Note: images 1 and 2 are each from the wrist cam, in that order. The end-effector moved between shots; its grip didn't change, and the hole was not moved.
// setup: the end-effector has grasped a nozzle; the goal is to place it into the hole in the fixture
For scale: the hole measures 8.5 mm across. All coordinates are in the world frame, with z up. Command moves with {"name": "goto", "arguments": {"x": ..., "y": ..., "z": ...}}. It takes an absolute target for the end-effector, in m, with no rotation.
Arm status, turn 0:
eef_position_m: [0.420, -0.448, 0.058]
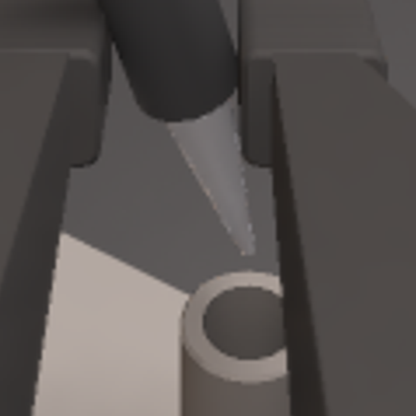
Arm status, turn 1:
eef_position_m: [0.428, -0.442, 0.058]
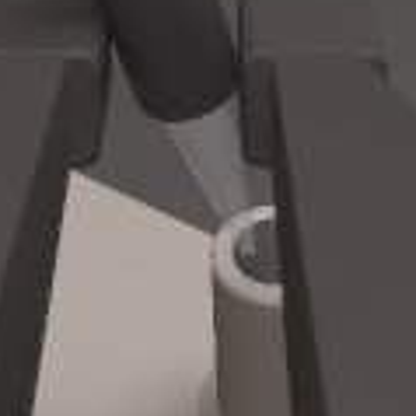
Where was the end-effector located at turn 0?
[0.420, -0.448, 0.058]
